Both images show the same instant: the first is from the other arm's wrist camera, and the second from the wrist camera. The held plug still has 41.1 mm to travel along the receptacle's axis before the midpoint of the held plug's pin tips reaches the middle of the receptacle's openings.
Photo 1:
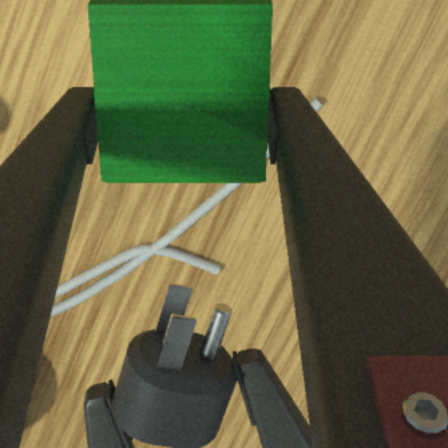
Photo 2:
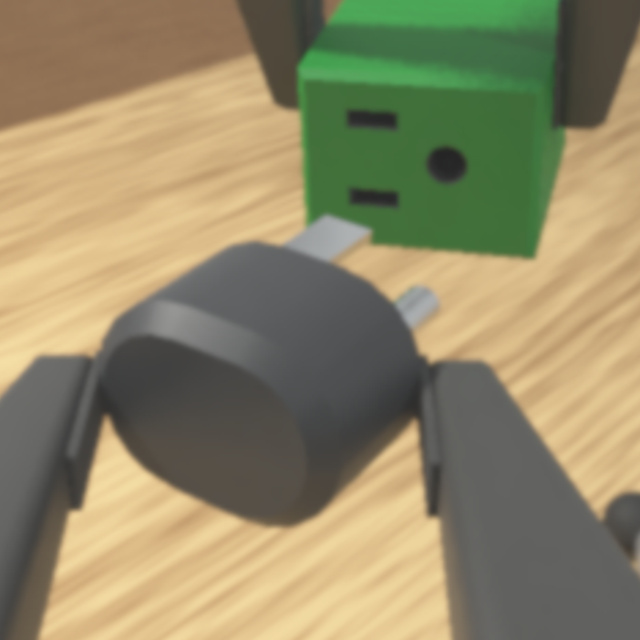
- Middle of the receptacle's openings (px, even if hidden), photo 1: (179, 155)
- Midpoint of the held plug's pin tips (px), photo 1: (202, 303)
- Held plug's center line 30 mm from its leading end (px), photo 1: (171, 395)
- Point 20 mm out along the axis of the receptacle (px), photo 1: (180, 226)
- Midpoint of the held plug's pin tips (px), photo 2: (380, 286)
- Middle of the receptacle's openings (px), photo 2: (406, 162)
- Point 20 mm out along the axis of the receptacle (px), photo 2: (377, 227)
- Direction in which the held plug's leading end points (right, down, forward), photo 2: [0.53, -0.42, 0.73]
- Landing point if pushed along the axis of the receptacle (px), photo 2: (442, 141)
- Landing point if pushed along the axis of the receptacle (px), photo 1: (201, 164)

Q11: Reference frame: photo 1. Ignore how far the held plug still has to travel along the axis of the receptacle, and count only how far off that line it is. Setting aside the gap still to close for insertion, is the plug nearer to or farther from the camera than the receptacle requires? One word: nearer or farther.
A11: nearer

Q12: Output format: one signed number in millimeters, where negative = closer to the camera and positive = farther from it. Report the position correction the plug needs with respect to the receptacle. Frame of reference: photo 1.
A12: 4.0

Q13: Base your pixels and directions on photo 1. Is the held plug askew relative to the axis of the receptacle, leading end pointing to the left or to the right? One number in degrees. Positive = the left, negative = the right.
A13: -16

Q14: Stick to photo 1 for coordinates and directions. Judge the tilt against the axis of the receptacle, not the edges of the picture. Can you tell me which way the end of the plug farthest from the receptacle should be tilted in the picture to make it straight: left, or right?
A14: Right

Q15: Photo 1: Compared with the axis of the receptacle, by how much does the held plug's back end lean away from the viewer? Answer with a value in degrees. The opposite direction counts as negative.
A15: -6

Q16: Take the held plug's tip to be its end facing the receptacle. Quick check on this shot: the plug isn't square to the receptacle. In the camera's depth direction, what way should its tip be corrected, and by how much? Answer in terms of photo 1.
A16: Toward the camera, 6°

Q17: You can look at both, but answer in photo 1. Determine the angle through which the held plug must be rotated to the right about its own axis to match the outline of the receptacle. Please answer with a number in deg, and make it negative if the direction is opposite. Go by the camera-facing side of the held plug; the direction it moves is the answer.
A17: -6

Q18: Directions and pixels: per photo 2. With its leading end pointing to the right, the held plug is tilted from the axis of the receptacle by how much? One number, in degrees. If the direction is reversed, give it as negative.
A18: 17

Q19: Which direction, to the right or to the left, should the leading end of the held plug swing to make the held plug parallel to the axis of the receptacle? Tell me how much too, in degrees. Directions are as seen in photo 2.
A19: Left, 17°
